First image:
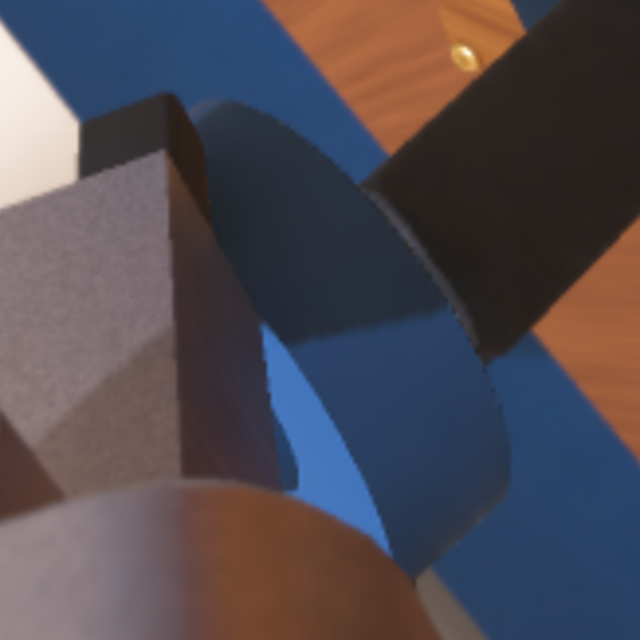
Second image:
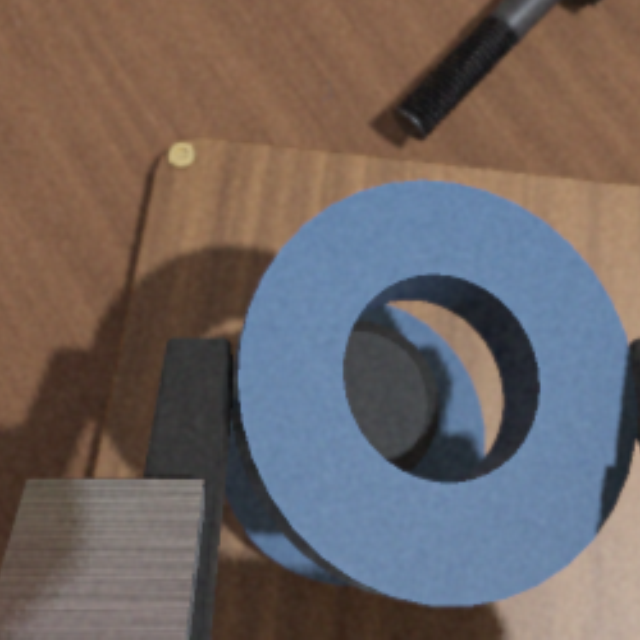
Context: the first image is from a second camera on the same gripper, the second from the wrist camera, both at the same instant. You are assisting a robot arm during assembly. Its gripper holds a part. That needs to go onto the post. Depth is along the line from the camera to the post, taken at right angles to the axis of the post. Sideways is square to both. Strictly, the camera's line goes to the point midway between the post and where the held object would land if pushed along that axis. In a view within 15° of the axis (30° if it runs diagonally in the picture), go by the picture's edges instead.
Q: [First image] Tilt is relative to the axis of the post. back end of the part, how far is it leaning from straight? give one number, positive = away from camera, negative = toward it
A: -6°
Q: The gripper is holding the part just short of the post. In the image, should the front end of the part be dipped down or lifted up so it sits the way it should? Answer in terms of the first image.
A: up
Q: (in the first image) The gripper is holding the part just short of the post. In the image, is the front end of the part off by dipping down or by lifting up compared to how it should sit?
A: down
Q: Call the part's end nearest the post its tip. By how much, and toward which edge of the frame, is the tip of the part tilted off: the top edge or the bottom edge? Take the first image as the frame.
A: 5° toward the bottom edge
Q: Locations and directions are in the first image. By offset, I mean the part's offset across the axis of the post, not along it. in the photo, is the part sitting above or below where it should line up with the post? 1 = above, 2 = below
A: 1
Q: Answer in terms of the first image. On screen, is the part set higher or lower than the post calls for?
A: higher
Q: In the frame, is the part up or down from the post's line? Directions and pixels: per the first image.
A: It's up from the line in the frame.
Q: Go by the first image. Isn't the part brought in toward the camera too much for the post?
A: Yes
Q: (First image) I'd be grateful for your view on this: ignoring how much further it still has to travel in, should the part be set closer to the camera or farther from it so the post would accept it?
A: farther
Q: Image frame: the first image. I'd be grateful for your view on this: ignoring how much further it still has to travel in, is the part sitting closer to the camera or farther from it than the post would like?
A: closer
